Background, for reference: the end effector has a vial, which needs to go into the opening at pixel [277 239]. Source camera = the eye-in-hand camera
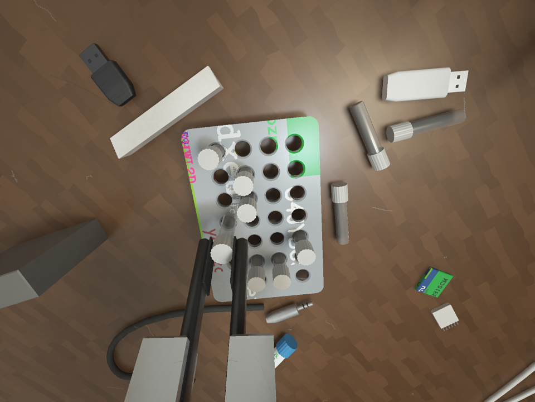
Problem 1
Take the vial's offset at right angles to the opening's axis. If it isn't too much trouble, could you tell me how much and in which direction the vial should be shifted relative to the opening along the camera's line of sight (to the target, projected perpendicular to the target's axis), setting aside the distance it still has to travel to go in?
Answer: 14.9 mm away from the camera
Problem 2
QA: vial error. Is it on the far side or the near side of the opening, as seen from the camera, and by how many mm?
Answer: Near side, 14.9 mm
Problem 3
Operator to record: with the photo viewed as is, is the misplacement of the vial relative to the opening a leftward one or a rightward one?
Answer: Leftward
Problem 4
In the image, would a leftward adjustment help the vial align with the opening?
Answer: No
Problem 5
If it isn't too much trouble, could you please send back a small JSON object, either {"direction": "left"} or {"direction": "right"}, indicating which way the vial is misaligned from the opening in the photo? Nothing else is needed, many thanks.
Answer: {"direction": "left"}
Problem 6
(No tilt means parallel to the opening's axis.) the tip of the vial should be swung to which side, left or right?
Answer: right
